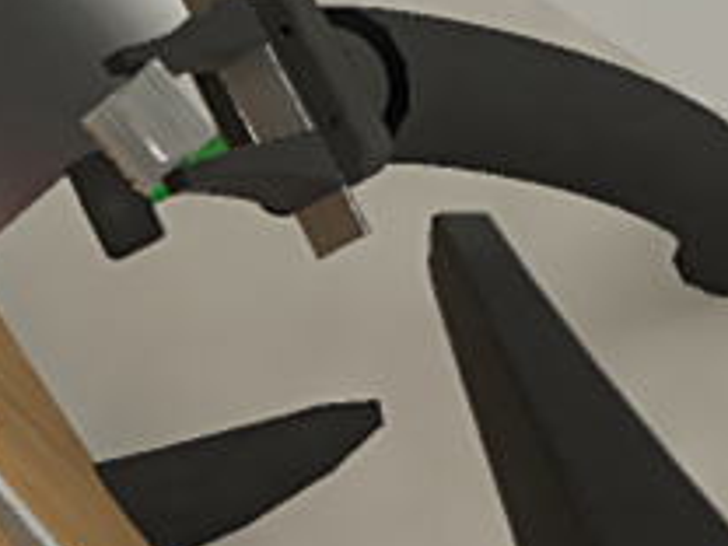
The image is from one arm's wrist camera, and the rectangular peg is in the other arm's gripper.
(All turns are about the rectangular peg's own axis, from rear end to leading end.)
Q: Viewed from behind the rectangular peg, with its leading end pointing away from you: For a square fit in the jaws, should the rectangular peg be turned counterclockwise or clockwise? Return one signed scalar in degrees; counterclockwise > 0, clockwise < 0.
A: 14
